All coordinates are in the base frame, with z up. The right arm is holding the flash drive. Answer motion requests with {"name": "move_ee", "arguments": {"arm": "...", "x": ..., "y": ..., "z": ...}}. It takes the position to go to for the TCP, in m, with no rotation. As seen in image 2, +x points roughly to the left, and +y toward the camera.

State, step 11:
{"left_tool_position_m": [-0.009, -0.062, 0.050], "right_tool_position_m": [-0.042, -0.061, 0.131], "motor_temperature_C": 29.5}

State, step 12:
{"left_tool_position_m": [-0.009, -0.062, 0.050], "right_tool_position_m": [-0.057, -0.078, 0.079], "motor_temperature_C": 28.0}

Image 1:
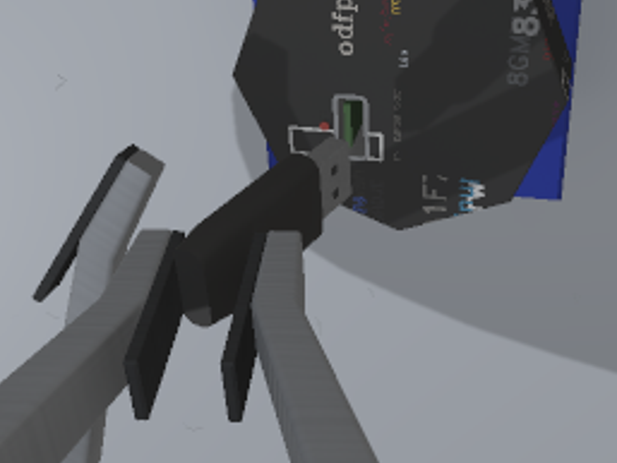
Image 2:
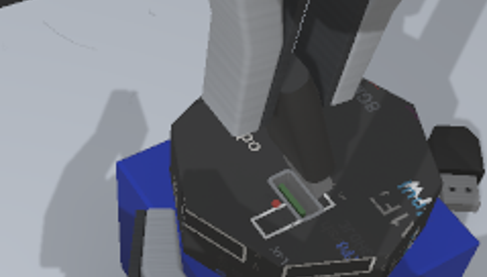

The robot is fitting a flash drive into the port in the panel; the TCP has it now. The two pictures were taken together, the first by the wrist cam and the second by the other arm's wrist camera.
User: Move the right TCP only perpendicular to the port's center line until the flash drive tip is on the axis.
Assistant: {"name": "move_ee", "arguments": {"arm": "right", "x": -0.055, "y": -0.080, "z": 0.079}}
